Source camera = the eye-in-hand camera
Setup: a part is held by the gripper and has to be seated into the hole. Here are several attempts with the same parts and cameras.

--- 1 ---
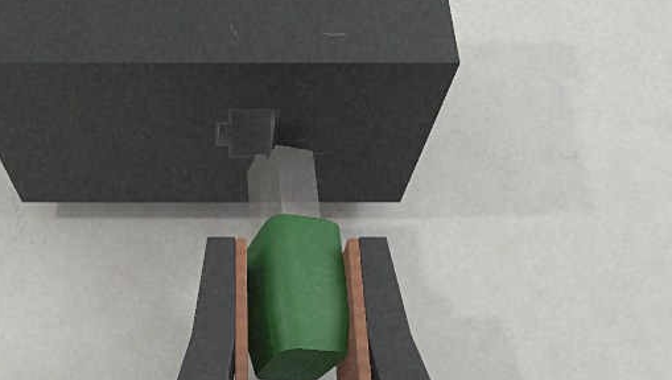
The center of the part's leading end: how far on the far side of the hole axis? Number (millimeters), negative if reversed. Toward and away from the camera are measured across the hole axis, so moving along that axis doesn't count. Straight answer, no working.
5.9
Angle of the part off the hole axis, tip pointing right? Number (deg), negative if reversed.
-2.3
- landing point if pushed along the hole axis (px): (281, 154)

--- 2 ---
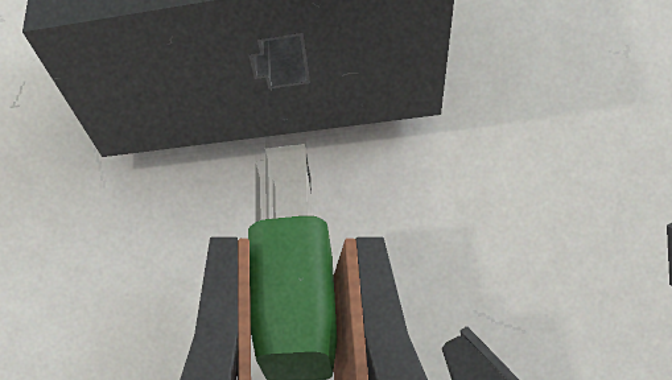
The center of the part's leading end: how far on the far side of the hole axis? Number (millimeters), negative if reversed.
0.1
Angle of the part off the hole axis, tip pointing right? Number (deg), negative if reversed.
0.5
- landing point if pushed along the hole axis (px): (284, 62)

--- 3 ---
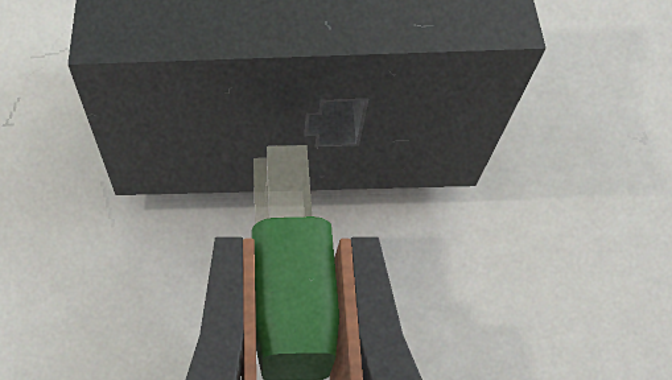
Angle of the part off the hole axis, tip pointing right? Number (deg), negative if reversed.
-0.8
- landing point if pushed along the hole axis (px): (283, 124)

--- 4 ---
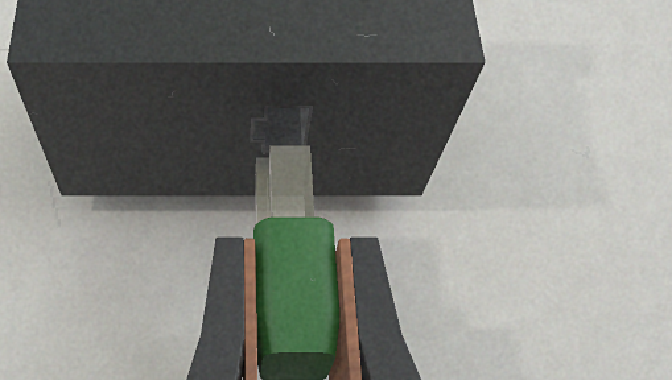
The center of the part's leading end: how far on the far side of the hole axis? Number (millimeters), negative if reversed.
0.0
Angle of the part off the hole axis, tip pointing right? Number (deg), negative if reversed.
0.0
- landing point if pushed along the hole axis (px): (285, 130)

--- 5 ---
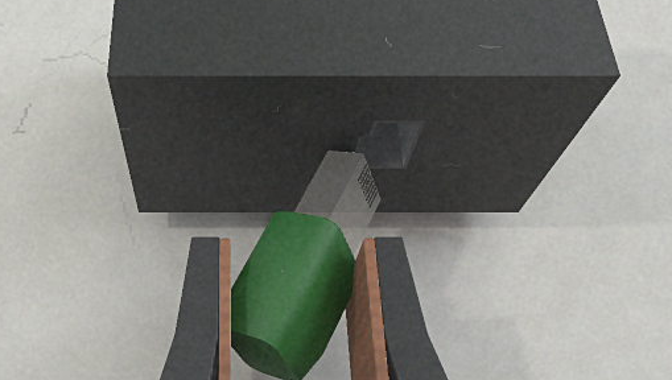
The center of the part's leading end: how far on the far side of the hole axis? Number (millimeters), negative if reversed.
2.8
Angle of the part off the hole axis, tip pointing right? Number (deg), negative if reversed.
27.1
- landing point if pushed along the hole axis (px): (354, 160)

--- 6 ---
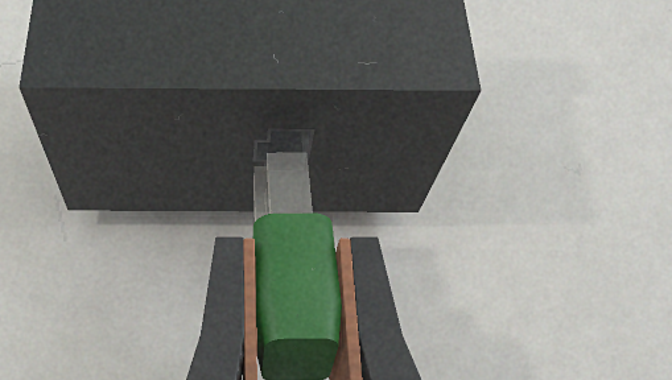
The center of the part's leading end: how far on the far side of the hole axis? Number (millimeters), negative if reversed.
-2.2
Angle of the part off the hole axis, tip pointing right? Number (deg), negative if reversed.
-1.5
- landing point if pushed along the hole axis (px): (283, 144)

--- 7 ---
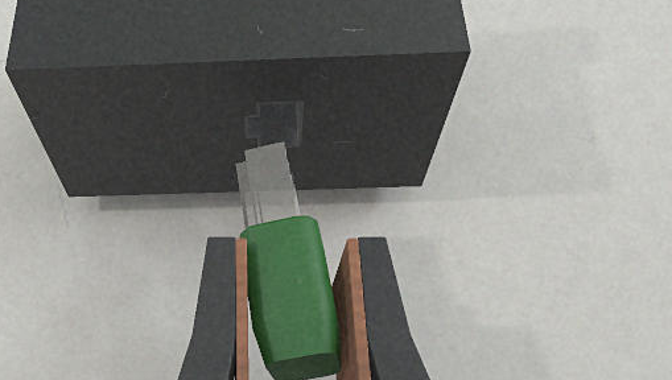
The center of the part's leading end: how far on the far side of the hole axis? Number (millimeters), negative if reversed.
-2.6
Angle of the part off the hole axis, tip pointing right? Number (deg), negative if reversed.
-6.8
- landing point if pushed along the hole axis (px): (268, 116)
